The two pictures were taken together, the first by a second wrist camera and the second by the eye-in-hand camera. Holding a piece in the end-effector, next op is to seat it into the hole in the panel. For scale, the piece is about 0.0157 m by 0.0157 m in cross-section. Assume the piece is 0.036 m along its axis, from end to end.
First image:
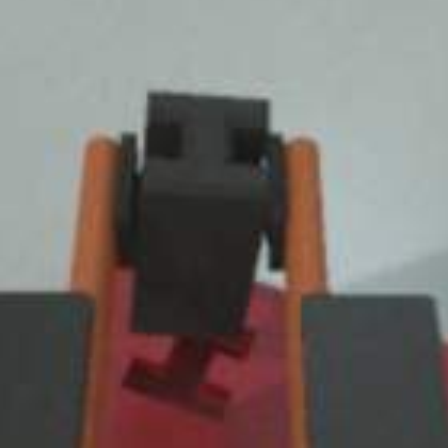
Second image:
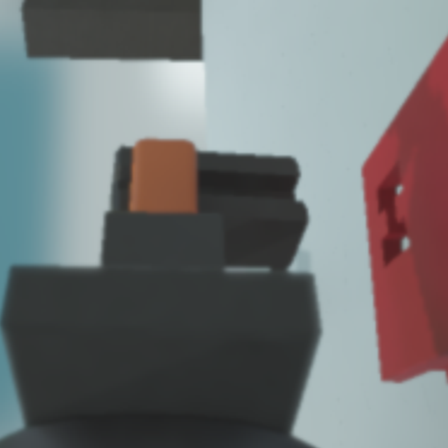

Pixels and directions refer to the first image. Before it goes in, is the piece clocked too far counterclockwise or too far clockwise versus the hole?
counterclockwise
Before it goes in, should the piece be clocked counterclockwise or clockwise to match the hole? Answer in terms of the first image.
clockwise
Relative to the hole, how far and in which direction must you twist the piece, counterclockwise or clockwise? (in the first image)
Twist it 21° clockwise.
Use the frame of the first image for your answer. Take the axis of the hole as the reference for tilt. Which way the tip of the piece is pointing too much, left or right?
It points too much to the left.
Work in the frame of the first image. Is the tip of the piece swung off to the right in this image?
No.
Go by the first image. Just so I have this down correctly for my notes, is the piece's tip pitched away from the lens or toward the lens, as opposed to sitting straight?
Away
